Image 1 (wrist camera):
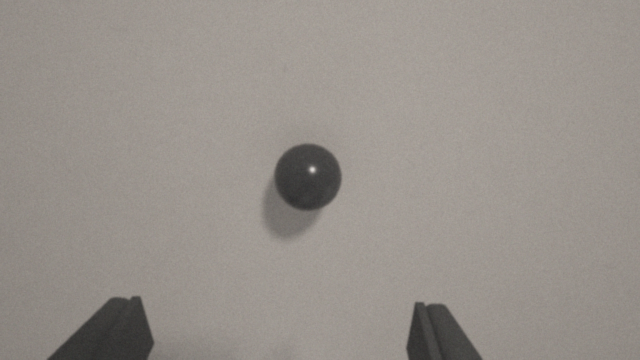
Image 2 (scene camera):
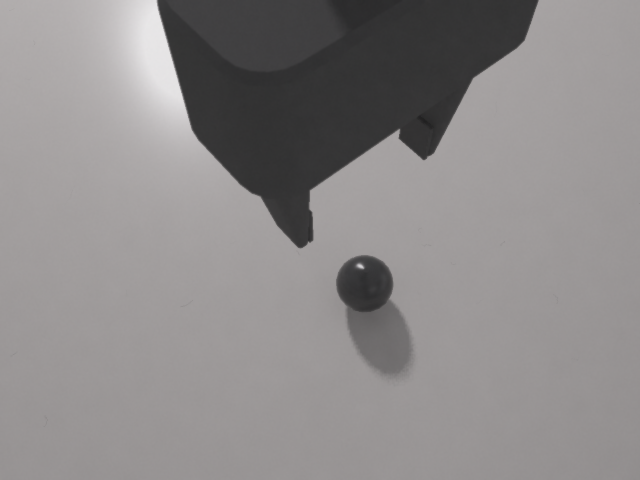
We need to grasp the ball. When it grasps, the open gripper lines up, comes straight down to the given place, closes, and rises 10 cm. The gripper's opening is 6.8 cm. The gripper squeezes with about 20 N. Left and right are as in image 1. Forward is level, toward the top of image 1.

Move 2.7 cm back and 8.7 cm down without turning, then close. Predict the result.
A finger catches its edge, and pushes it aside.

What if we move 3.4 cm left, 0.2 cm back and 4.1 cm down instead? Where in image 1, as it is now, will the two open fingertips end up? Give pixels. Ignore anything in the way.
(105, 231) and (292, 235)

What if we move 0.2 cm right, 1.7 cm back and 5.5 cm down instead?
(218, 241) and (382, 245)
